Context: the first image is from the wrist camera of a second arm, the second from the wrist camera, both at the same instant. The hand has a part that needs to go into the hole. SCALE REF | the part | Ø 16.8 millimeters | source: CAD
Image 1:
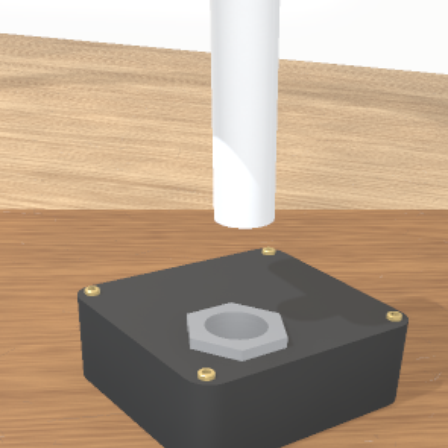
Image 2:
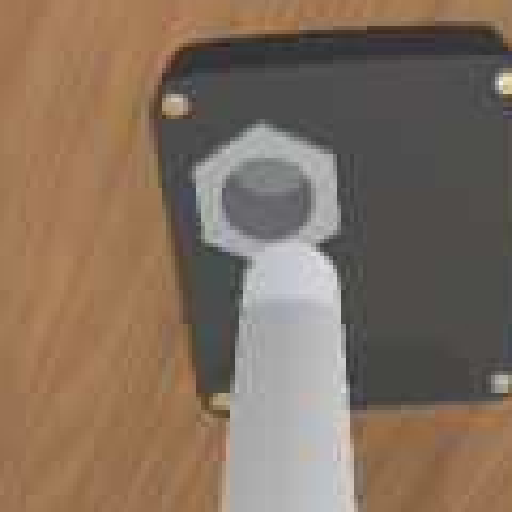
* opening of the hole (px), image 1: x=236, y=325
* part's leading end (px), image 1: x=244, y=217
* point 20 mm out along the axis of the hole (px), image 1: x=239, y=259
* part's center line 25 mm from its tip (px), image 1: x=244, y=123
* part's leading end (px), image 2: x=291, y=286
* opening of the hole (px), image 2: x=267, y=199
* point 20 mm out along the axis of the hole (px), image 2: x=264, y=241
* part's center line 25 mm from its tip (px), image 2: x=290, y=353
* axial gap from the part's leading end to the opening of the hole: 29.6 mm
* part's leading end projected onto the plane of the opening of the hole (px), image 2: x=292, y=219
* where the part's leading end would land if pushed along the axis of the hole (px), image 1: x=240, y=315
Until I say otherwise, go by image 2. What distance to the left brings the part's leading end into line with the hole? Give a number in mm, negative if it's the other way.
5.2
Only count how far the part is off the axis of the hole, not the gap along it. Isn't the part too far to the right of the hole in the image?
Yes
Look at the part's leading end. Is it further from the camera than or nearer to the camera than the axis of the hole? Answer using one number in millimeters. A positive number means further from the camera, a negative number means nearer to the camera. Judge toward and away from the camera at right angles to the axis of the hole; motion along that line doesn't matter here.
4.0
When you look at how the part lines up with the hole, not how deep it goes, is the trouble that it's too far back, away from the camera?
Yes
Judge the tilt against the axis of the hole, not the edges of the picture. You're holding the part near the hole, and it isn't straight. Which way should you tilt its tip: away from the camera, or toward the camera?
toward
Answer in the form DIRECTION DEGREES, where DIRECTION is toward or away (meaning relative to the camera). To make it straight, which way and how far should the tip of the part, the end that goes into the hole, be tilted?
toward 2.4
